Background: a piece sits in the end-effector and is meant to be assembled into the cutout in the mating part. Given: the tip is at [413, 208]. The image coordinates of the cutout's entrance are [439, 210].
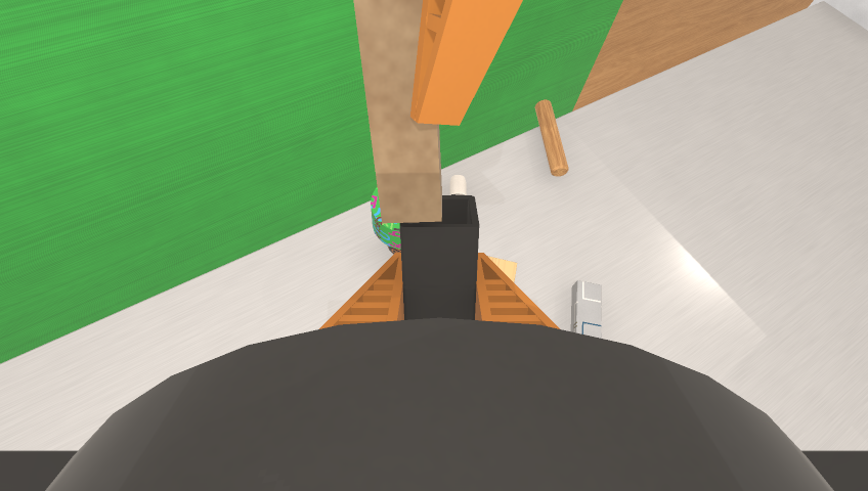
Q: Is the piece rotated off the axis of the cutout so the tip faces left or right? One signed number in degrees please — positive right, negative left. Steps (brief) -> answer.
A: Tip at [413, 208]
30 mm back along its center line: [399, 43]
If it were straight, that would be at [408, 42]
The difference has a component of 8.4 px left
At about 6.14 px/mm, that's 8.4 / 6.14 = 1.4 mm
Its back end leans asin(1.4 / 30) = 3° that way, so its tip points right
So: 3
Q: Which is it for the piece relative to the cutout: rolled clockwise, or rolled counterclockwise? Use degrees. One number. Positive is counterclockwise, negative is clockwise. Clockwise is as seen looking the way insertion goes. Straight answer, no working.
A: -1
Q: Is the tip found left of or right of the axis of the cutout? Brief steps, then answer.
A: Tip at [413, 208], cutout at [439, 210]
Gap along the axis ≈ 2.5 mm
Pushed straight in, it lands at [414, 220]
Its miss has a component of 25.7 px left
Scale that way ≈ 4.91 px/mm
Offset = 25.7 / 4.91 = 5.2 mm
So: Left
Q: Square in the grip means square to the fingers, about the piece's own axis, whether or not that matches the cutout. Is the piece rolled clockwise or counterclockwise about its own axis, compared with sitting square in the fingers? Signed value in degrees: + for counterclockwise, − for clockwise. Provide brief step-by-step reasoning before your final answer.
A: Across its tip, its midline runs from [385, 209] to [442, 207]
Square in the fingers, that would run from [386, 215] to [439, 202]
So it's rolled about 26° clockwise
So: -26
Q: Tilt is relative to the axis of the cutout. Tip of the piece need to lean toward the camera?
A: Yes
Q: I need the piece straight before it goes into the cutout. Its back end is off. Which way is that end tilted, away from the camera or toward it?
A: Toward the camera.
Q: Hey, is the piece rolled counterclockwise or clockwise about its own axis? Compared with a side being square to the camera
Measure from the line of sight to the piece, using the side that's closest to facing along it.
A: Clockwise
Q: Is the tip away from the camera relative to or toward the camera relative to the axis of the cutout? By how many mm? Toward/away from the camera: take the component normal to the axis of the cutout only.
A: Toward, 4.6 mm
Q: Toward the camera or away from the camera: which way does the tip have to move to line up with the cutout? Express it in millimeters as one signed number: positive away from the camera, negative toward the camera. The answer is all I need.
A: 4.6
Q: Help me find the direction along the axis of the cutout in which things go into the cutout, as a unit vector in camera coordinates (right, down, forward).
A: [0.00, 0.87, 0.49]
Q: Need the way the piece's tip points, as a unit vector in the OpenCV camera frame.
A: [0.04, 0.85, 0.53]
